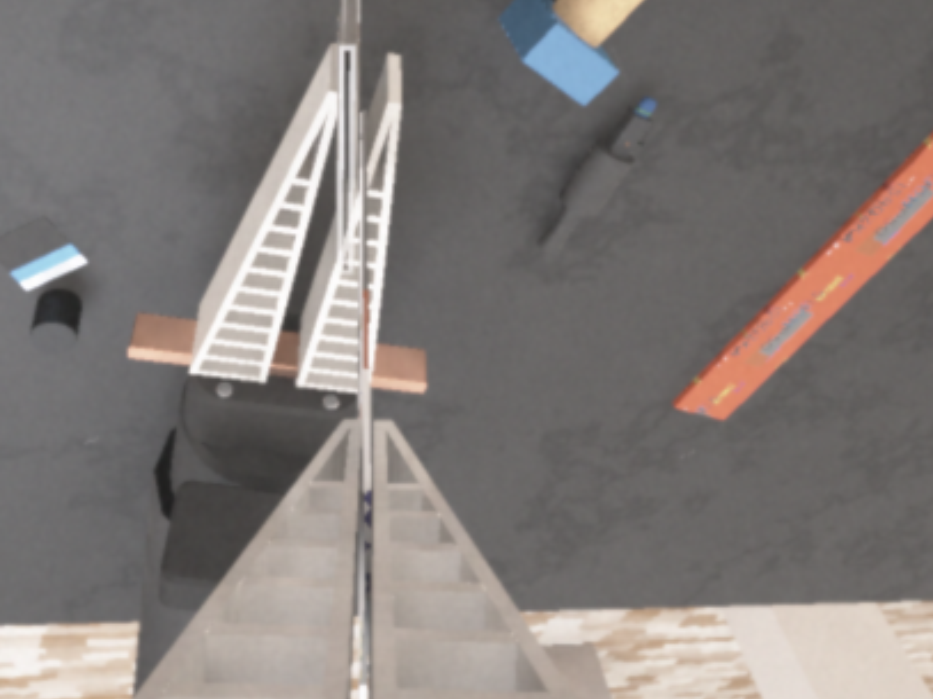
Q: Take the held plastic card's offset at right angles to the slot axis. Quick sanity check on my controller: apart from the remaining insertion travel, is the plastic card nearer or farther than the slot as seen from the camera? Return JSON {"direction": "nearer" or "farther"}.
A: {"direction": "farther"}

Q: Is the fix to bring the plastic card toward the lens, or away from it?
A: Toward the lens, 6.7 mm.

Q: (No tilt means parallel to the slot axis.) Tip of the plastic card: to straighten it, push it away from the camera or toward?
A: Away

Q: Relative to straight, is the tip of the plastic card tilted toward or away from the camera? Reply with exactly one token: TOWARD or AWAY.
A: TOWARD

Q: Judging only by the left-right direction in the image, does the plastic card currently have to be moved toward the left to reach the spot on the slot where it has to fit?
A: Yes

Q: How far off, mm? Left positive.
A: -3.4 mm
